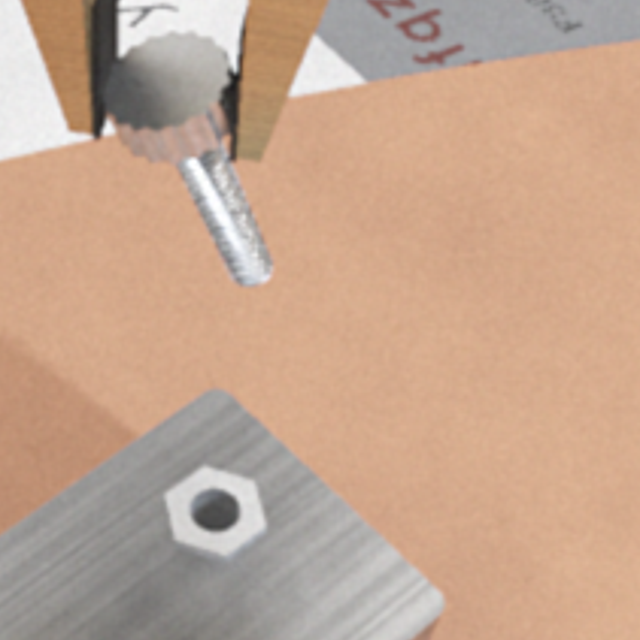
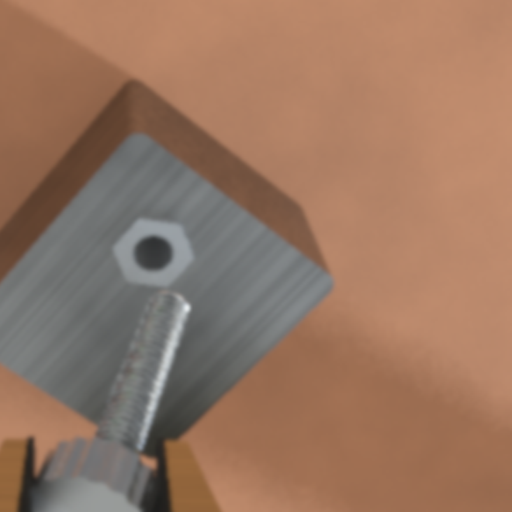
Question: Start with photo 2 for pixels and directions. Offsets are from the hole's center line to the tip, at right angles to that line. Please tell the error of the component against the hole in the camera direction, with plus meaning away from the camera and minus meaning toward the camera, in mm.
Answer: -12.5 mm
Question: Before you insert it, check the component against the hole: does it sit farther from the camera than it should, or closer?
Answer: Closer
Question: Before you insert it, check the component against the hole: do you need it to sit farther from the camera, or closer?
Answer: Farther
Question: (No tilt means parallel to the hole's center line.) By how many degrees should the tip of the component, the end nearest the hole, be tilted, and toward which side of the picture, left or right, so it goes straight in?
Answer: 18° to the left
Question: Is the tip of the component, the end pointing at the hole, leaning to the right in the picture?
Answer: Yes
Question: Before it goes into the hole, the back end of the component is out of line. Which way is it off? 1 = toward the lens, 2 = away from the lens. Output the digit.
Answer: 2
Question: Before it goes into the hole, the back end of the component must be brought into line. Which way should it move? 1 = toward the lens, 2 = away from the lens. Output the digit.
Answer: 1
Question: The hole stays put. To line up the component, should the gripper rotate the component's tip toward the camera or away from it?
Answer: Rotate the tip 7° away from the camera.
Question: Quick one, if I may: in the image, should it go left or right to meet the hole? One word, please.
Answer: left
